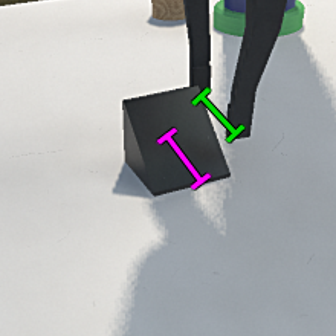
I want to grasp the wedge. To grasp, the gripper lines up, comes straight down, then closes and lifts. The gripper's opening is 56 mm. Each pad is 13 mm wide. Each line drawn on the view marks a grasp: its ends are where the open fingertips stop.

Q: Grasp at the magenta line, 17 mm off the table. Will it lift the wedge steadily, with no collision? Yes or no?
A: No
